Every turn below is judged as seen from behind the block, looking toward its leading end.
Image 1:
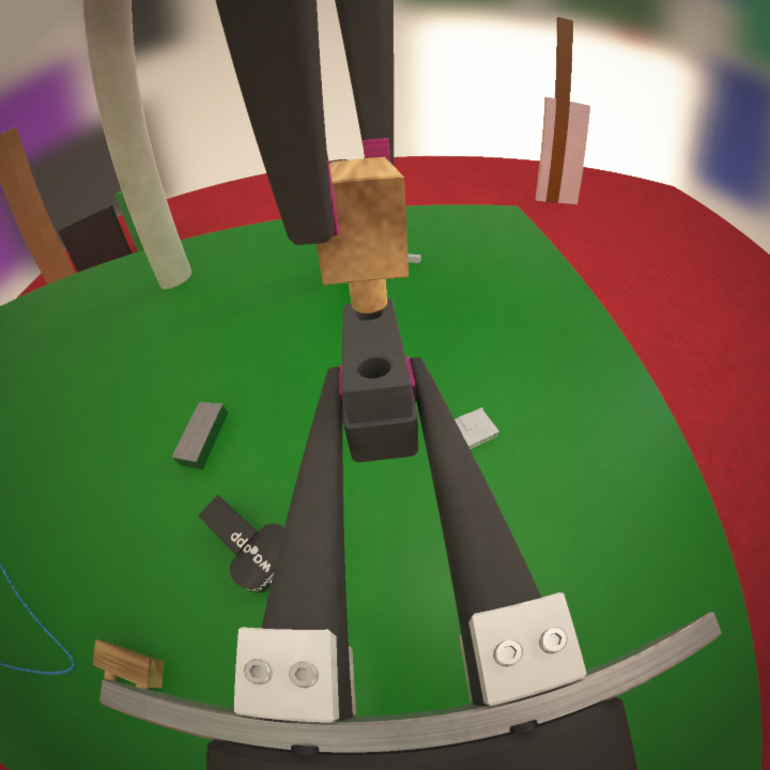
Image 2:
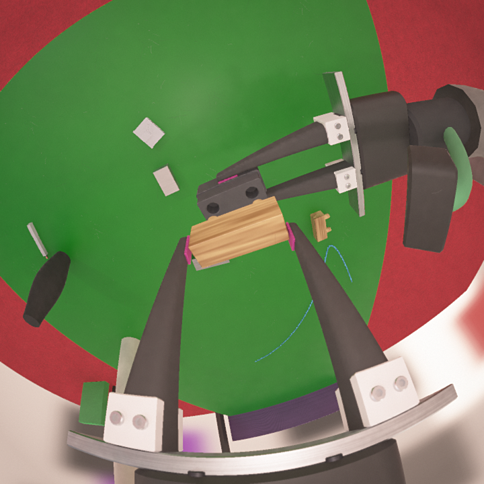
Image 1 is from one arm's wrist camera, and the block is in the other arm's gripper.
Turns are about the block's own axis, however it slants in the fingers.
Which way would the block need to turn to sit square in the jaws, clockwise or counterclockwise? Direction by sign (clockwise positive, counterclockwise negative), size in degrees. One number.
+15

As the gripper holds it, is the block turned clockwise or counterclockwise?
counterclockwise
